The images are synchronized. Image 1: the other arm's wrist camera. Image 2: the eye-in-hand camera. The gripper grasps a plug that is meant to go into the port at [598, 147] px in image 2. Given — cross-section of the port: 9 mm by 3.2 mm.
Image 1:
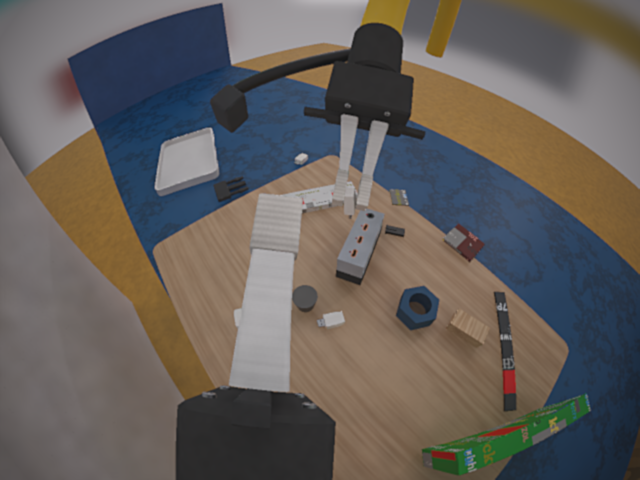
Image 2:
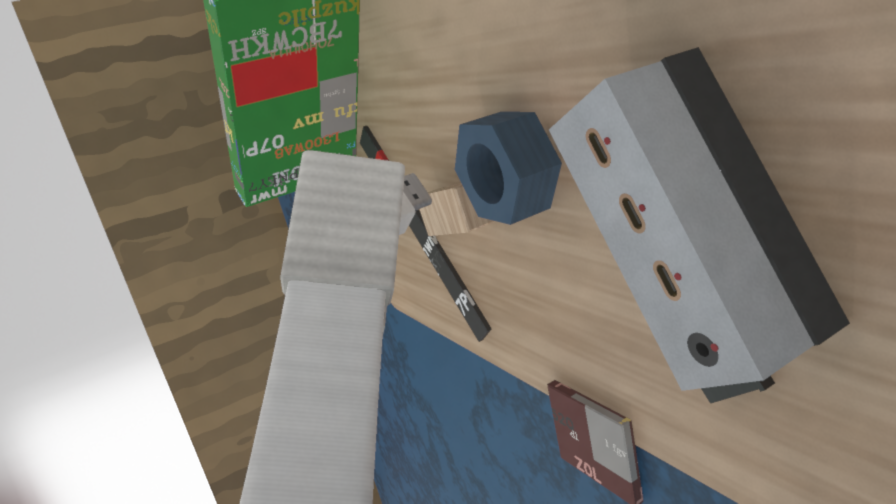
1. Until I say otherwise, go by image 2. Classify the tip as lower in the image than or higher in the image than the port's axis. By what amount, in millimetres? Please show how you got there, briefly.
Tip at (422, 188), port at (598, 147)
Gap along the axis ≈ 54.9 mm
Pushed straight in, it lands at (606, 123)
Its miss has a component of 20.2 px up in the image
Scale that way ≈ 3.91 px/mm
Offset = 20.2 / 3.91 = 5.2 mm
Final answer: higher, 5.2 mm
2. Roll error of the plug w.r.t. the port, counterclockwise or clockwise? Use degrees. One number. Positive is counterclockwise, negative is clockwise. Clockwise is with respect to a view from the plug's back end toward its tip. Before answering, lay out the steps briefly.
Across its tip, its midline runs from (412, 174) to (432, 203)
Matched to the port, that would run from (413, 172) to (430, 205)
So it's rolled about 12° counterclockwise
Final answer: 12
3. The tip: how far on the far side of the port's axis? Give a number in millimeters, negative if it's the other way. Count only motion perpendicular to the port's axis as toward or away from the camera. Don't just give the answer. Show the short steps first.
Image 2: tip at (422, 188), port at (598, 147)
Image 1: tip at (350, 216), port at (354, 253)
Let g be the gap along the axis, d the offset away from image 2's camera, and s the offset downward in image 2
s ≈ -5.2 mm
In image 2 it looks 37.4 mm out along the axis: 0.75 g + 0.66 d + 0.01 s = 37.4
In image 1 it looks -7.6 mm across the axis (right is positive): 0.91 d + 0.42 s = -7.6
Solving: g = 55.2 mm, d = -6.0 mm
Final answer: -6.0
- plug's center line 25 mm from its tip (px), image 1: (349, 192)
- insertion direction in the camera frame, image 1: [0.01, 0.63, 0.78]
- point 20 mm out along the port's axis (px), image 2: (539, 170)
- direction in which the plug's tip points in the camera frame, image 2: [0.78, -0.33, 0.53]
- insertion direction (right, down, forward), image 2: [0.83, -0.34, 0.44]
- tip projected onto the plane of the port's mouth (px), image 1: (346, 253)
